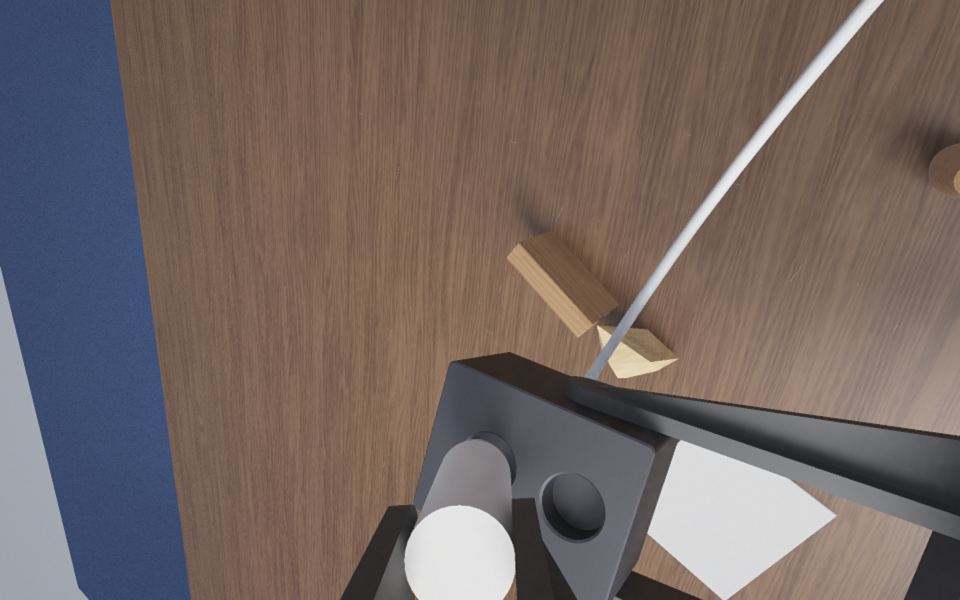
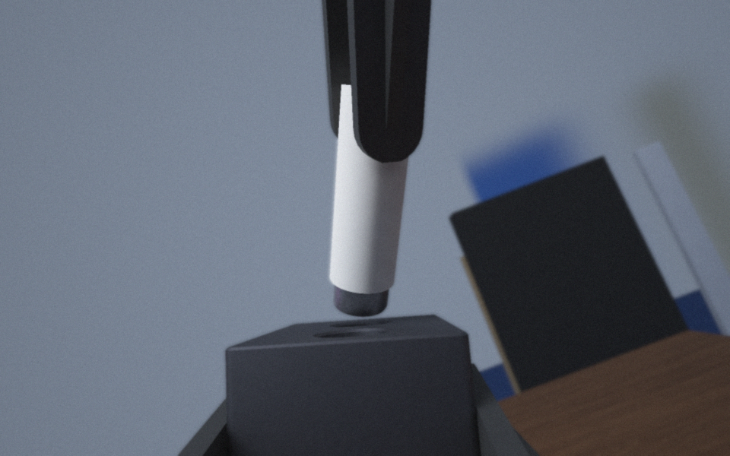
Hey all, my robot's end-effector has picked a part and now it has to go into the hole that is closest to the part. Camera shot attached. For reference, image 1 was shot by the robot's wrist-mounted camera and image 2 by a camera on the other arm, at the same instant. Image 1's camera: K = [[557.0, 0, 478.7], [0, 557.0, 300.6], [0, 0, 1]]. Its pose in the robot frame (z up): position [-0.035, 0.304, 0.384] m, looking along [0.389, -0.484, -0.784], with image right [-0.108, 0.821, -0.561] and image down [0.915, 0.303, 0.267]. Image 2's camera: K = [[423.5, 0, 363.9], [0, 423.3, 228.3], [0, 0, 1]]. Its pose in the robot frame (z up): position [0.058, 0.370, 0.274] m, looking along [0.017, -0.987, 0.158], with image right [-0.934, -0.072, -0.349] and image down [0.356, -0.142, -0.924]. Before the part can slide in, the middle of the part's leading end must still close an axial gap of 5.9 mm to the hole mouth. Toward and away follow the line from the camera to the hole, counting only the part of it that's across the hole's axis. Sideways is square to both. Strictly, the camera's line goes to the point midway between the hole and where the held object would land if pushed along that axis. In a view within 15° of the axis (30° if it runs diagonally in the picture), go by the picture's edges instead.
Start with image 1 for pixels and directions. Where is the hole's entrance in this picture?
(487, 463)
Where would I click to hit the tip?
(476, 467)
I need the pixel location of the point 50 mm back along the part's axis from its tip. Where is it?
(464, 535)
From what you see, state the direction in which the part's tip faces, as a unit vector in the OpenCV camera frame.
[0.04, 0.04, 1.00]
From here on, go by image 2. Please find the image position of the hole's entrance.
(360, 323)
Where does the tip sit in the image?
(359, 303)
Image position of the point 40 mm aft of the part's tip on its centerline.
(371, 172)
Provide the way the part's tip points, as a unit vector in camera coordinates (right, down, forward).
[-0.08, 0.95, 0.31]
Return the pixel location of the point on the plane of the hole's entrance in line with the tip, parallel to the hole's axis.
(361, 323)
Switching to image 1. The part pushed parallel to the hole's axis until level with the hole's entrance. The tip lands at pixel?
(486, 462)
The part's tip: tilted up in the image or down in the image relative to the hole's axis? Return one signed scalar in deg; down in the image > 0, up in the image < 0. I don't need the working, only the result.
-11.9
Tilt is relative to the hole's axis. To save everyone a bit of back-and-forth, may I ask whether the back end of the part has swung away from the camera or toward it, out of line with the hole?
Toward
